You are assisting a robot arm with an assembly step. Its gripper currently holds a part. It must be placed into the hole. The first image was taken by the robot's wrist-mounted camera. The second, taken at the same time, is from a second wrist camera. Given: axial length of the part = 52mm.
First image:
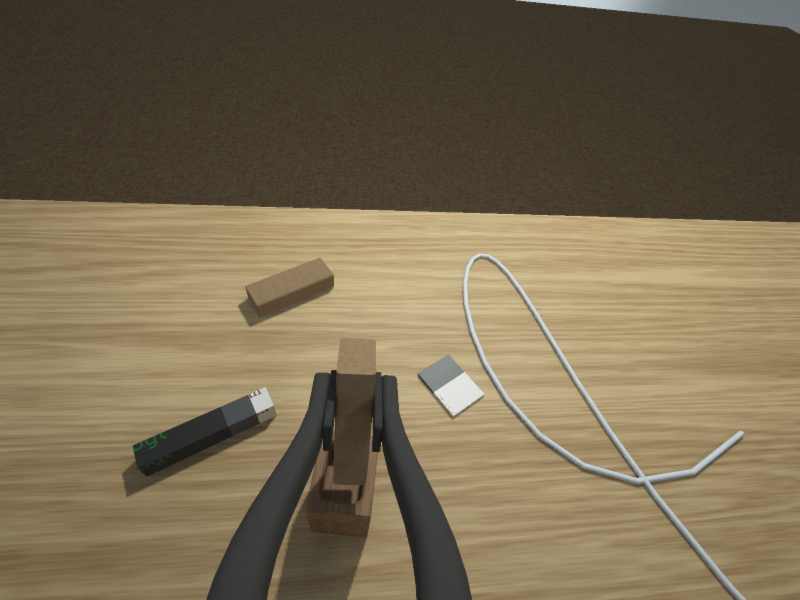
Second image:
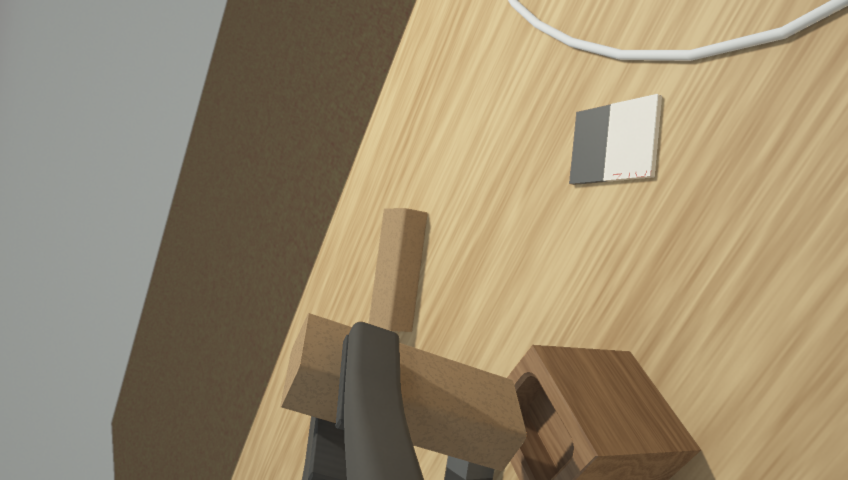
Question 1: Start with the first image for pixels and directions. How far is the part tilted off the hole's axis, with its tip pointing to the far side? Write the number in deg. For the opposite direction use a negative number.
-21

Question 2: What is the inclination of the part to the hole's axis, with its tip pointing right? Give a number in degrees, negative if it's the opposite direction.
-1

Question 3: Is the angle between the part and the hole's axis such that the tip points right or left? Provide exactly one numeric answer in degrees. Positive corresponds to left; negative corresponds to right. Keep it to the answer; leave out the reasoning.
1

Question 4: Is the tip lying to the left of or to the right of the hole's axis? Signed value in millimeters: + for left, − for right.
-2.3

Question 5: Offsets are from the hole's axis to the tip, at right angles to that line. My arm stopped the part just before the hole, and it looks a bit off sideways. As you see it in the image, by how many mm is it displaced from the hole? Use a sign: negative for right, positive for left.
-2.3 mm

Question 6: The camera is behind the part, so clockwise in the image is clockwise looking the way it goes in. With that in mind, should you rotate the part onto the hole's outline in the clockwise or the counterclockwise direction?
Rotate it in the clockwise direction.

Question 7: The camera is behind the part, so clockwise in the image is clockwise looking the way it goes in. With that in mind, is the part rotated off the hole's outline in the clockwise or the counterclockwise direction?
It's rotated off in the counterclockwise direction.

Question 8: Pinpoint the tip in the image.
(350, 463)

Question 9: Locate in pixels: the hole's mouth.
(344, 470)

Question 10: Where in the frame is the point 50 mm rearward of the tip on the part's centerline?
(357, 360)

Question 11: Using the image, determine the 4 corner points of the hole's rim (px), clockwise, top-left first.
(330, 440), (368, 445), (360, 503), (319, 499)

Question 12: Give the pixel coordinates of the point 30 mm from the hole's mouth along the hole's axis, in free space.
(344, 443)

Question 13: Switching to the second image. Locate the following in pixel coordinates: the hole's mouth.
(533, 428)

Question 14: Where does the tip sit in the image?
(507, 423)

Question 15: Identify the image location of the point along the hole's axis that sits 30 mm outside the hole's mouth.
(433, 431)

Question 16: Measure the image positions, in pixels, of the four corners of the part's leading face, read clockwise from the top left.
(512, 377), (527, 437), (501, 474), (489, 412)

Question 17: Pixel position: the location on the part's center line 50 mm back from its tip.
(305, 361)

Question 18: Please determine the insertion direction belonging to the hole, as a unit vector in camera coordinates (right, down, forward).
[0.83, 0.14, 0.54]

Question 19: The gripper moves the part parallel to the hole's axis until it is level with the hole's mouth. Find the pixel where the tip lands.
(538, 423)

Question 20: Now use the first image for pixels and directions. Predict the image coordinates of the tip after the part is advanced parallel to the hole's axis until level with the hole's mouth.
(350, 471)
